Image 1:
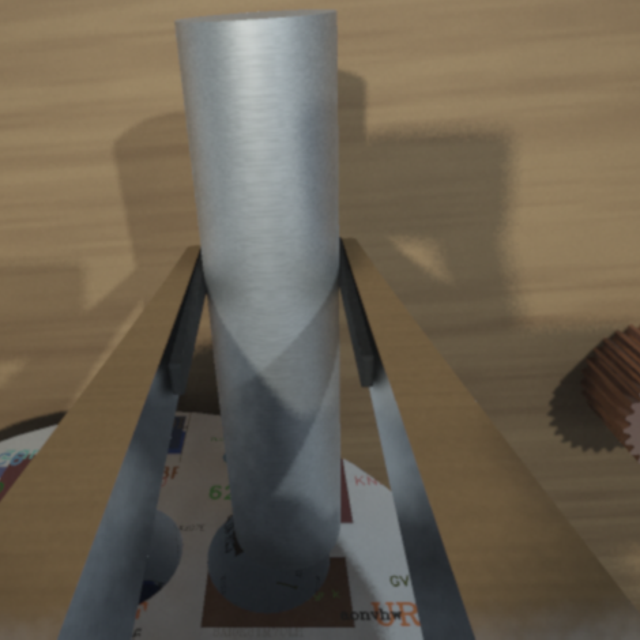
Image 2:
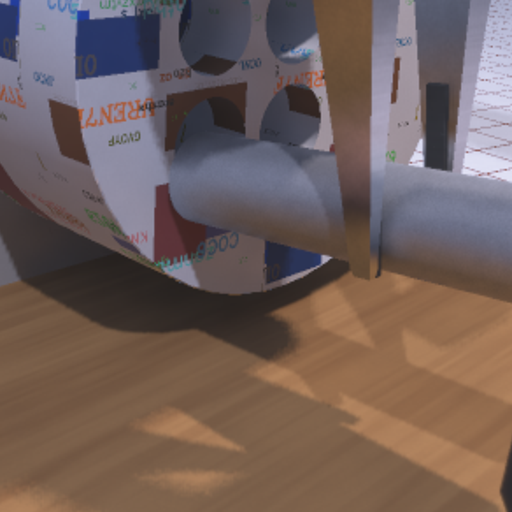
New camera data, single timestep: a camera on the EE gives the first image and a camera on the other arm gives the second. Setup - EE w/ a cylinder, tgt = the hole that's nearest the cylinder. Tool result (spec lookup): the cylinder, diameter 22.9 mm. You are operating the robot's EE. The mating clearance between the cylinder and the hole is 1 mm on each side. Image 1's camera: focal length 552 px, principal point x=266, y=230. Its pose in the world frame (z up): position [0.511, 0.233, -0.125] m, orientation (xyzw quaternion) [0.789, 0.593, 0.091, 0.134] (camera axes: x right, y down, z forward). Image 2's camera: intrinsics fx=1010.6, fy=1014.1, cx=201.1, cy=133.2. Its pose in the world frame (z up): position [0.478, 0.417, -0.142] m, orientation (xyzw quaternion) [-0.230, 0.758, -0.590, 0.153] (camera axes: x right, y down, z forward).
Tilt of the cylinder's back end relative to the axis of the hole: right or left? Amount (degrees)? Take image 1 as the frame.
Left, 2°
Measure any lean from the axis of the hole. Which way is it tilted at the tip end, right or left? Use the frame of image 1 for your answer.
right
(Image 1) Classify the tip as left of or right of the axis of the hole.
Right
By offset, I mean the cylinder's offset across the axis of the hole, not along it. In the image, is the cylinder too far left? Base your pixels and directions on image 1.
No
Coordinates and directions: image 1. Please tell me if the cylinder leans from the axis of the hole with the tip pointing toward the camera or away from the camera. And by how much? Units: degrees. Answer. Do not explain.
Away, 5°
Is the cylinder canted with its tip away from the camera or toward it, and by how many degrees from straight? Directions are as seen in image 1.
Tip away from the camera, 5°
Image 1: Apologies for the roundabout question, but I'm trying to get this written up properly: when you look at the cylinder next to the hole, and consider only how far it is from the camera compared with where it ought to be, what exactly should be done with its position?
Move it closer to the camera
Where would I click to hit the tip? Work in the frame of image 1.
x=287, y=519
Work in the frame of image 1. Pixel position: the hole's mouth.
x=268, y=553
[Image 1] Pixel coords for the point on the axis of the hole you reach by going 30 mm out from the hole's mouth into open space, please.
x=265, y=431
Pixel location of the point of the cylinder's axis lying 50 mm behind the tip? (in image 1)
x=274, y=323
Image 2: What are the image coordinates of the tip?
x=201, y=176
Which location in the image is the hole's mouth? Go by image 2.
x=211, y=145
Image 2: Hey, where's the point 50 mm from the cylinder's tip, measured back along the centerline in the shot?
x=364, y=211
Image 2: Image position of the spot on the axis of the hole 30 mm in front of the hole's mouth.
x=299, y=173
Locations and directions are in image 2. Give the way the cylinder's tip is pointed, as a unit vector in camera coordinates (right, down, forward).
[-0.71, -0.12, 0.70]
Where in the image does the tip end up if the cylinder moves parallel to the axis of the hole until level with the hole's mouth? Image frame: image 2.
x=198, y=175
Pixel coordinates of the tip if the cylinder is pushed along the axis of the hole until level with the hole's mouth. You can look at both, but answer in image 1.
x=287, y=524
